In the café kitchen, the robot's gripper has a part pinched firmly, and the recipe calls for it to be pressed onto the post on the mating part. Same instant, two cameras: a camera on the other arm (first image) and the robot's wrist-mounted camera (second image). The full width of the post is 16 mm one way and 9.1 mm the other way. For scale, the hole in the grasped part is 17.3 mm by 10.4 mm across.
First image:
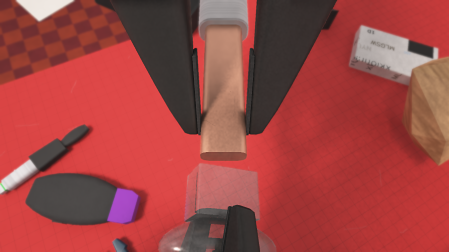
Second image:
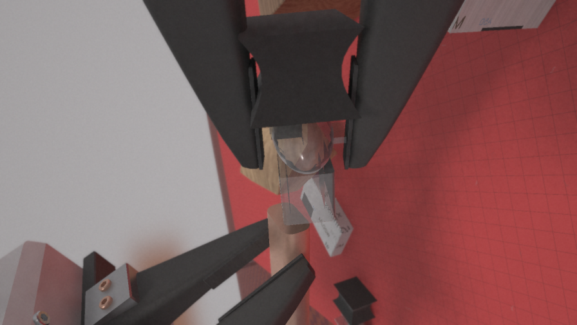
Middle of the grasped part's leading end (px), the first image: [221, 173]
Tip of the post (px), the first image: [223, 156]
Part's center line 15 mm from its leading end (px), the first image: [221, 217]
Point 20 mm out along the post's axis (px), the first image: [223, 217]
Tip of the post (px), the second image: [287, 217]
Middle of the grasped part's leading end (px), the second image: [305, 201]
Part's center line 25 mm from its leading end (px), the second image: [301, 126]
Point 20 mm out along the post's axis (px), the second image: [286, 159]
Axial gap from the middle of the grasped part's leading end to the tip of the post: 4.3 mm
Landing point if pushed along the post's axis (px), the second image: [305, 212]
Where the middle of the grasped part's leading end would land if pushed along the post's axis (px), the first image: [221, 162]

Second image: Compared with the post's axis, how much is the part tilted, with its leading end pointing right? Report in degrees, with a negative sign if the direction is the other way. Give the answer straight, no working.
+3

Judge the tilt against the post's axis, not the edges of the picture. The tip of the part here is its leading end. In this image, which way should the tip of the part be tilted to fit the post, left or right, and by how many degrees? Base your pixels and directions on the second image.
Left, 3 degrees

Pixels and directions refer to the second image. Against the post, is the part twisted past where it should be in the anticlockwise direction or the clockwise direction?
clockwise

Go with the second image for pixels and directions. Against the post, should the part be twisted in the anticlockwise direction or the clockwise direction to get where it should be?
anticlockwise

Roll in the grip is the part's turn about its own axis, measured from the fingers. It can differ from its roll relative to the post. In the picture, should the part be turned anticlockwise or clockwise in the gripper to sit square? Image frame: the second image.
clockwise

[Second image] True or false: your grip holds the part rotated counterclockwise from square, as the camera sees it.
True

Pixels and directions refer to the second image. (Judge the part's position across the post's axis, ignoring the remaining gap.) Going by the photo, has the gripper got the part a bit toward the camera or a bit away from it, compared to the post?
A bit away from the camera, 2.2 mm.

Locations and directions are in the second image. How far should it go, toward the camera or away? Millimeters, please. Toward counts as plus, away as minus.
+2.2 mm

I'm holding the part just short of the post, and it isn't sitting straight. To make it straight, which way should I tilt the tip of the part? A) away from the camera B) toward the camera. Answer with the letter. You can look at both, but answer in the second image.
B

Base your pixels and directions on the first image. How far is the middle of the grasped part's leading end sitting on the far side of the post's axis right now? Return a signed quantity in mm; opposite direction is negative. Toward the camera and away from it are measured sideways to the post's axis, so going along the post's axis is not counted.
+6.0
